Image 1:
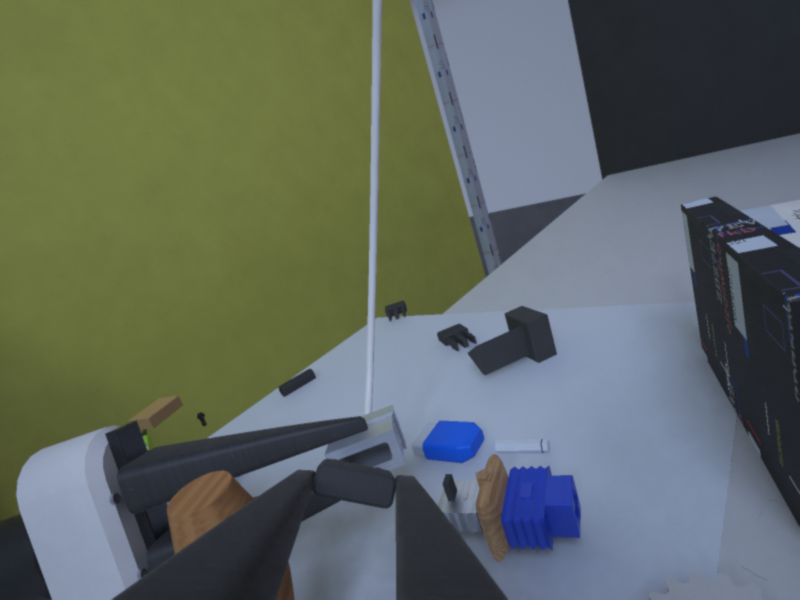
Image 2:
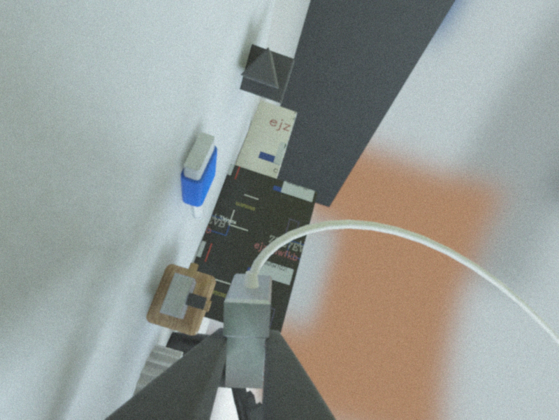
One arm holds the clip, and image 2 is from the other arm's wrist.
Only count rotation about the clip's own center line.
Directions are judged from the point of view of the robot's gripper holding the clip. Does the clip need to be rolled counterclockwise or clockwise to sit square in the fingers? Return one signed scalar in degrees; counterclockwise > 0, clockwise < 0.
7.7
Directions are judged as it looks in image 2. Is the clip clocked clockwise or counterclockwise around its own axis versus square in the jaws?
counterclockwise
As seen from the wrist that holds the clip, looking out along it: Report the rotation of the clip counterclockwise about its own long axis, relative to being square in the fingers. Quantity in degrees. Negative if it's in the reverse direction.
-7.7
